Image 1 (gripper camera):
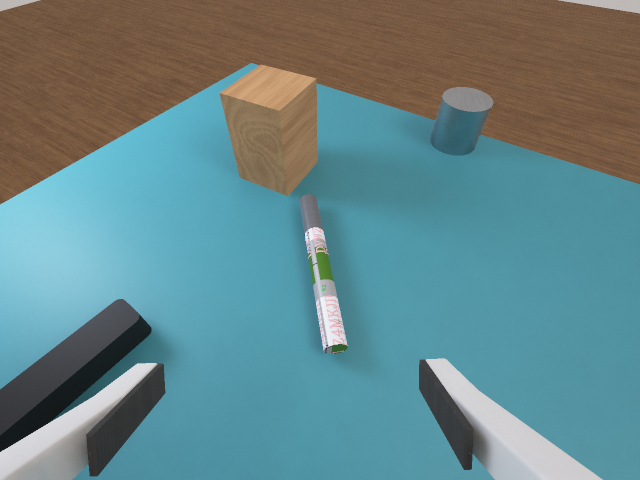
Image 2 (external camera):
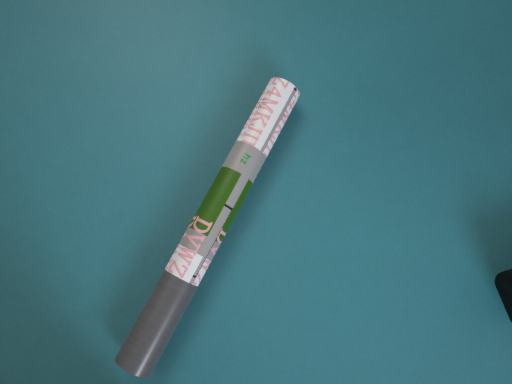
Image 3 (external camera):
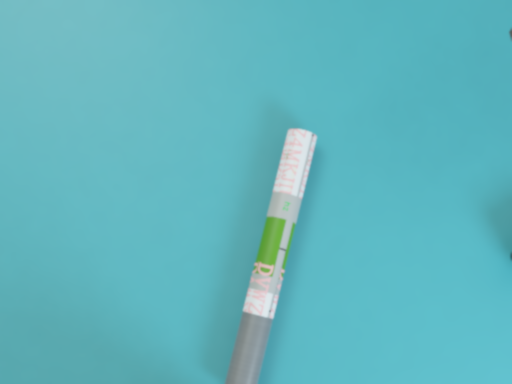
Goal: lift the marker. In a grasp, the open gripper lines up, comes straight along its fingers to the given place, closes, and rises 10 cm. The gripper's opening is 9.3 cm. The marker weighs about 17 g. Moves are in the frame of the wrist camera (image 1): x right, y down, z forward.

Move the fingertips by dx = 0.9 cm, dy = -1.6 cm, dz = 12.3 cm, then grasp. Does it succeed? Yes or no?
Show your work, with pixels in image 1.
Open fingertips: (254, 287) and (381, 285)
Their height above the table: 1.1 cm
Way in: clear.
The fingers overlap it by 1.3 cm from their tips.
Width at the pads: 1.5 cm
Once gripped, the pads press on it about 5° from head-on.
Weight: about 17 g
Center of mass: (319, 262)
The pads can hold that.
Answer: Yes

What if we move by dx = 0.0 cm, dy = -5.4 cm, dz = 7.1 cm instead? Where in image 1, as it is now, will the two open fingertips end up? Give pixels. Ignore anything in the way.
(221, 233) and (382, 231)

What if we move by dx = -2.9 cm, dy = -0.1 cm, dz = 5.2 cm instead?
(154, 335) and (333, 332)
